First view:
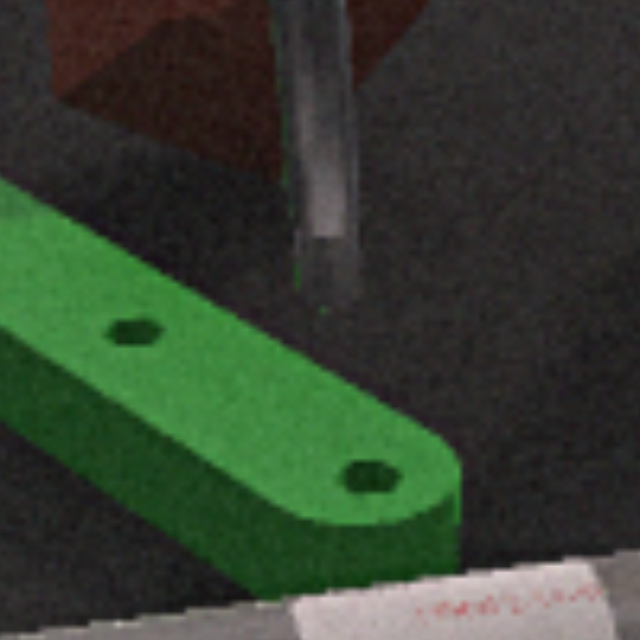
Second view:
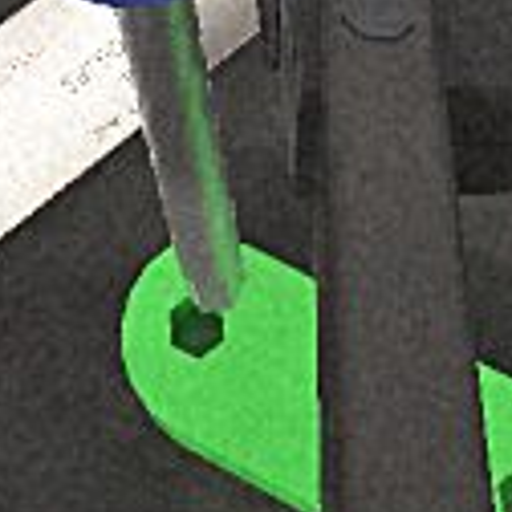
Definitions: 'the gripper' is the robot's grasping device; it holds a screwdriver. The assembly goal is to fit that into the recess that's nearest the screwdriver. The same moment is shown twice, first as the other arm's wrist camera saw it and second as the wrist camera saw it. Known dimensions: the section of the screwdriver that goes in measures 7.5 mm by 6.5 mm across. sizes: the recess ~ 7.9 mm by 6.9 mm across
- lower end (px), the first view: (331, 294)
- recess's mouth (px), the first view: (368, 477)
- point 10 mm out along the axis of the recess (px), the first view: (368, 399)
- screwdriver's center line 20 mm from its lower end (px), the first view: (318, 135)
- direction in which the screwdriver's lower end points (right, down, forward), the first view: [0.00, 0.77, 0.64]
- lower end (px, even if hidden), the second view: (215, 283)
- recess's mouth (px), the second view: (196, 325)
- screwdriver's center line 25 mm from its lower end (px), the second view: (197, 198)
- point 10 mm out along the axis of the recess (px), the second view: (190, 309)
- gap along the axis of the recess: 22.5 mm
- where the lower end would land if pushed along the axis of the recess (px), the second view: (228, 321)
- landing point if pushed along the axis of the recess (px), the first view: (333, 471)
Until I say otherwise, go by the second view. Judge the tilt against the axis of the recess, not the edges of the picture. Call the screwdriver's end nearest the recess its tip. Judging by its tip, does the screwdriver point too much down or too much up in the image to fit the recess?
down
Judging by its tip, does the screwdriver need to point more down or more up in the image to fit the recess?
up
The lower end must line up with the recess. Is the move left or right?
left
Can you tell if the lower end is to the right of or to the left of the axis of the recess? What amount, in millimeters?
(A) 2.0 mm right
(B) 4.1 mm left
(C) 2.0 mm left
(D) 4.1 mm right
D
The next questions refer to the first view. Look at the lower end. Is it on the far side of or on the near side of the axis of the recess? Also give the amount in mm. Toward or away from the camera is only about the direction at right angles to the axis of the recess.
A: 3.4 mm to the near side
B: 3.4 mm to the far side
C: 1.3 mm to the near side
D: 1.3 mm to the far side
D
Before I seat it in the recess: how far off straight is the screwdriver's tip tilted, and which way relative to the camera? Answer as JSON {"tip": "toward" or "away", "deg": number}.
{"tip": "away", "deg": 7}
